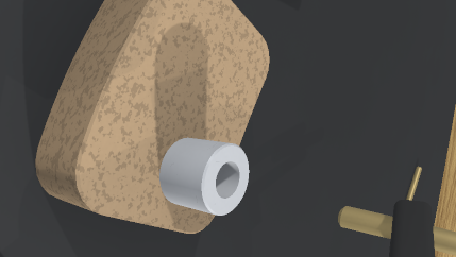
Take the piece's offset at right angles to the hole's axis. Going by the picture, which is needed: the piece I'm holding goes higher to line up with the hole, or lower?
higher

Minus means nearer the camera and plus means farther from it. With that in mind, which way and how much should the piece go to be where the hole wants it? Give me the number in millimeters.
-40.2 mm

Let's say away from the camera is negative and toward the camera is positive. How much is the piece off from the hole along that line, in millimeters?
-40.2 mm

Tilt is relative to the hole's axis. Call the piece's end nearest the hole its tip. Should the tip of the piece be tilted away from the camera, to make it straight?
Yes
